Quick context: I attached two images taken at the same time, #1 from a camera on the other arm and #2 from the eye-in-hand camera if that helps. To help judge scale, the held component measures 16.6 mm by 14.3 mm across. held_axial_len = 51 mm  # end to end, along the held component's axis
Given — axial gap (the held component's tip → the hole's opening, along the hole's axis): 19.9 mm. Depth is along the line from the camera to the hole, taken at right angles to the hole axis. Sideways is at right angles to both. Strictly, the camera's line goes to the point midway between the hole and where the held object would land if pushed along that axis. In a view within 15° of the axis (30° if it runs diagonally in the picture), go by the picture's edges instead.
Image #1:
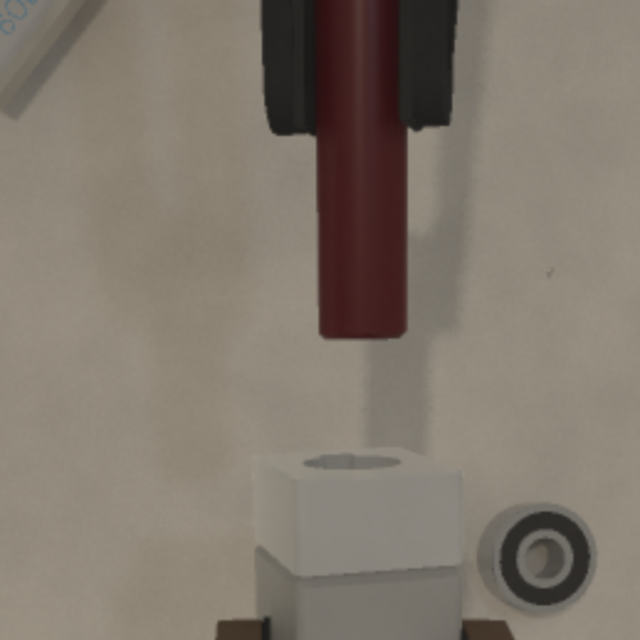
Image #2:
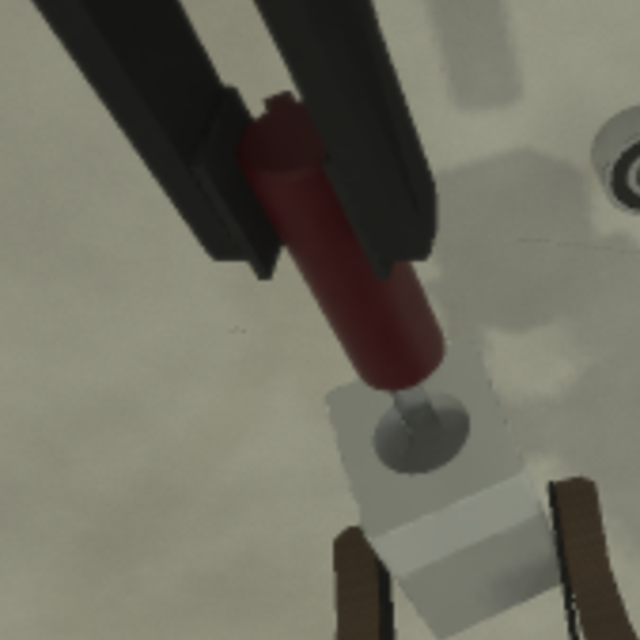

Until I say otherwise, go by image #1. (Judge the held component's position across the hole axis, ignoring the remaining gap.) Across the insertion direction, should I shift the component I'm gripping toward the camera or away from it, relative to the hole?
I should shift it toward the camera.
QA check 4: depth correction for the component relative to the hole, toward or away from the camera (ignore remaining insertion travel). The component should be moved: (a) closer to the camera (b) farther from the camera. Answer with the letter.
a
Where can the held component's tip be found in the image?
[362, 338]
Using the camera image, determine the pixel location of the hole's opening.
[352, 462]
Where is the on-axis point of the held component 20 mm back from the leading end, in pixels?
[362, 209]
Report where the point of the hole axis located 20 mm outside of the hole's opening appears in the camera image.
[351, 338]
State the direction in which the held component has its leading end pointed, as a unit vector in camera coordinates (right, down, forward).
[0.03, 0.97, 0.25]
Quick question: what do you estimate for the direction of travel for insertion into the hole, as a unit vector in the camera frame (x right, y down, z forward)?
[0.03, 0.97, 0.25]
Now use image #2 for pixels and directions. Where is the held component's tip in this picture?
[401, 356]
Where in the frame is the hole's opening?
[422, 431]
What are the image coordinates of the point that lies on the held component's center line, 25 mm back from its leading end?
[354, 261]
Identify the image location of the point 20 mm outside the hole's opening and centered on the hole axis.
[389, 369]
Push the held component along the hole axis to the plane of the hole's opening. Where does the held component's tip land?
[433, 418]
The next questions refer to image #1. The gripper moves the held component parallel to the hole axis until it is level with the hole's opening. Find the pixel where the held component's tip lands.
[363, 460]
